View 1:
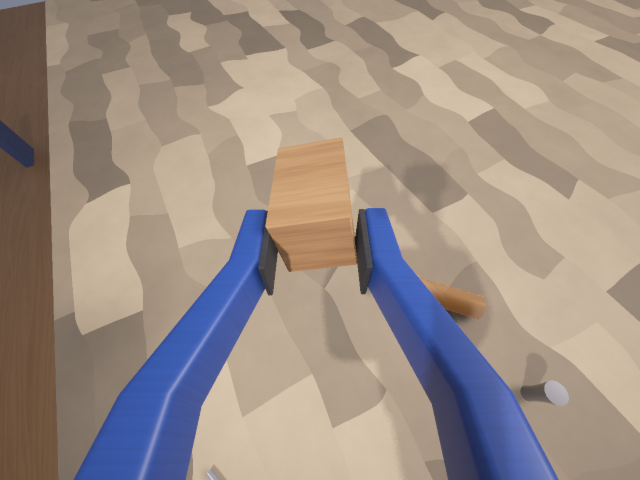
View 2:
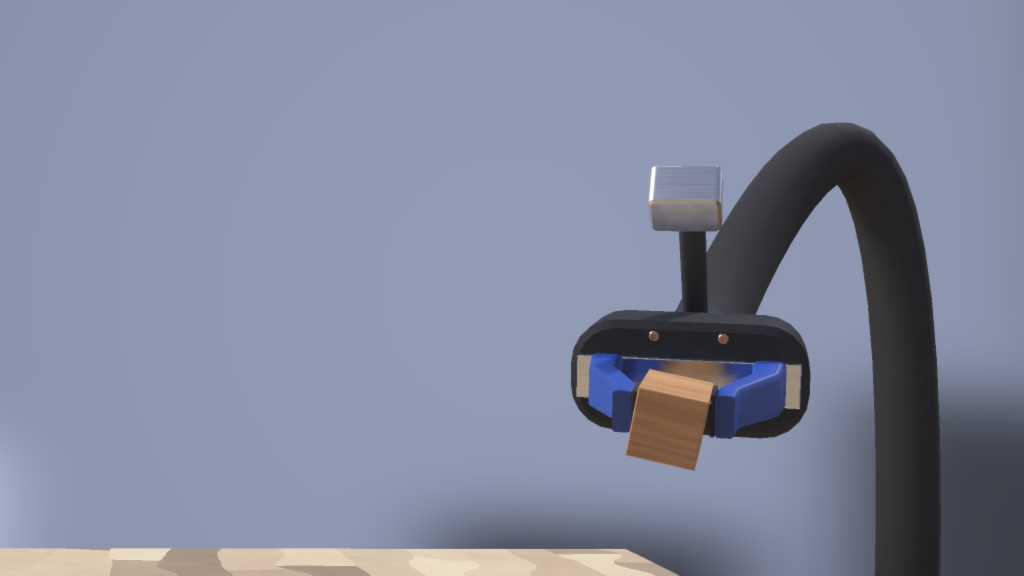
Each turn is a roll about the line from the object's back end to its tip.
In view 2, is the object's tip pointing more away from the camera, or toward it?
toward
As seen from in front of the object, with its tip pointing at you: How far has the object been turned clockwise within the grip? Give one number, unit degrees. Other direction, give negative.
10
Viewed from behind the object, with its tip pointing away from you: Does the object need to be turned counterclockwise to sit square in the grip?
no
